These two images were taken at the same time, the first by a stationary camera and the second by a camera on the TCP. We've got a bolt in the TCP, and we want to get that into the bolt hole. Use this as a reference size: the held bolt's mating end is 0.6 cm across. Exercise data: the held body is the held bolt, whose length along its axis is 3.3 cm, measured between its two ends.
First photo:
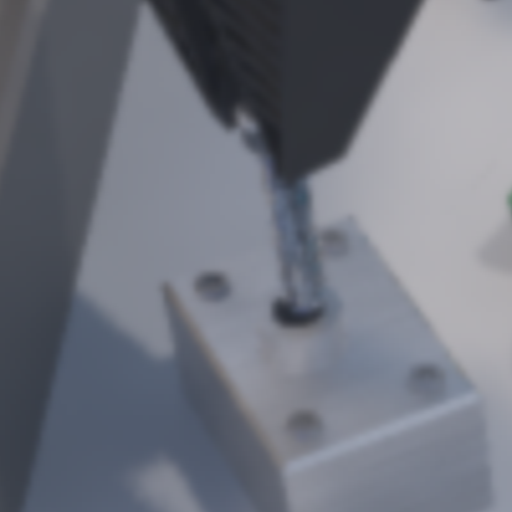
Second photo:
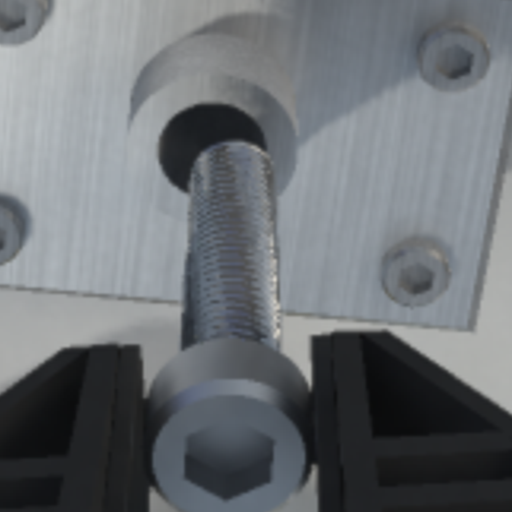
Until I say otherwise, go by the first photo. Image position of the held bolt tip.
(304, 296)
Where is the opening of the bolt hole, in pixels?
(298, 309)
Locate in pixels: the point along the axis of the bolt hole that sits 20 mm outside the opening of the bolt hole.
(280, 195)
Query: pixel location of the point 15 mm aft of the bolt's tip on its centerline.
(291, 212)
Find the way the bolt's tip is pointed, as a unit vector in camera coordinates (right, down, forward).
[0.00, 0.68, 0.73]
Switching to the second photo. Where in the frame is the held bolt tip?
(233, 177)
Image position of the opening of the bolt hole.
(212, 151)
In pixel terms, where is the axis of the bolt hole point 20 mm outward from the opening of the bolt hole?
(207, 304)
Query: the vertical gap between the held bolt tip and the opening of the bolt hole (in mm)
0.2 mm
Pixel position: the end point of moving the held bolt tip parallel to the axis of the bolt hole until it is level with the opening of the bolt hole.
(233, 176)
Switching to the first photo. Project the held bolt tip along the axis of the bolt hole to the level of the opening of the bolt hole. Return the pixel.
(305, 297)
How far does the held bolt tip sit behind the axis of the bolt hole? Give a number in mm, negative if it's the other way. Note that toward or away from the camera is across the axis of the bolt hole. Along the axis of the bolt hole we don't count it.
2.1
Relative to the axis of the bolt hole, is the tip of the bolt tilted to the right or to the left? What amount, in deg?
0°
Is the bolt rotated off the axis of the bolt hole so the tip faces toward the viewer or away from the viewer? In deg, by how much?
0°
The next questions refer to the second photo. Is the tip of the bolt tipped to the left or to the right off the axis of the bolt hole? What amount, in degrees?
0°
